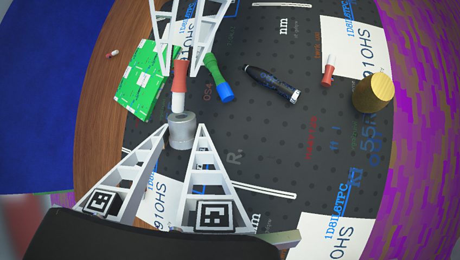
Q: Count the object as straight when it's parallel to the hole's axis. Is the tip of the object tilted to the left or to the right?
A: The tip is tilted to the left.
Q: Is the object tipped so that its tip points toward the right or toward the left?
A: Its tip points toward the left.
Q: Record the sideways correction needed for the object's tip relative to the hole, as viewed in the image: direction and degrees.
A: Right, 8°
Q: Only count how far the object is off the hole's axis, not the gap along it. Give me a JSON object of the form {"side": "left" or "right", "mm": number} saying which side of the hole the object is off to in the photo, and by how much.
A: {"side": "left", "mm": 2.6}
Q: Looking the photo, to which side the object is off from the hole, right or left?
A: Left
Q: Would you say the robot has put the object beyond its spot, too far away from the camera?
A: No
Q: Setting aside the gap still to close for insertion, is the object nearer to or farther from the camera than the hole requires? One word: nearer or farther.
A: nearer
